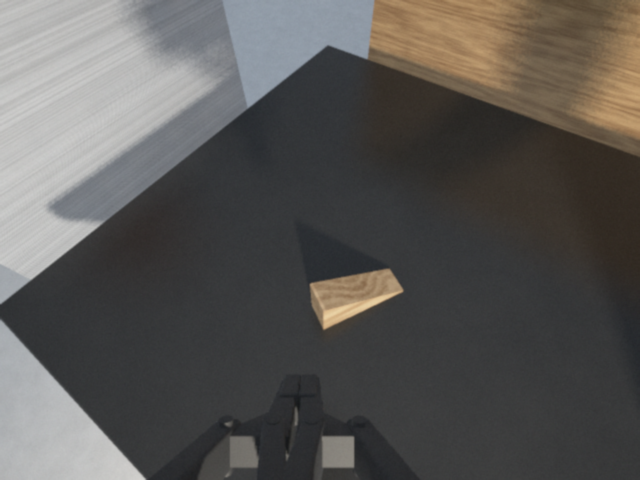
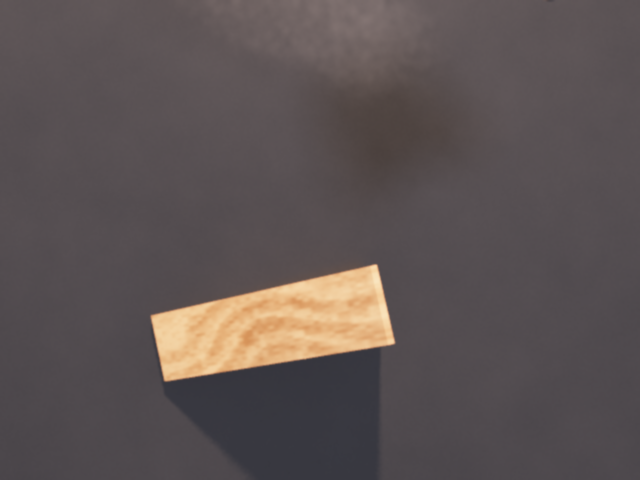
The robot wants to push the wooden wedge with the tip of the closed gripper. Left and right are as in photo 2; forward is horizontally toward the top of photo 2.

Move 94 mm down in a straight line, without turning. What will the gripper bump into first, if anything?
Nothing
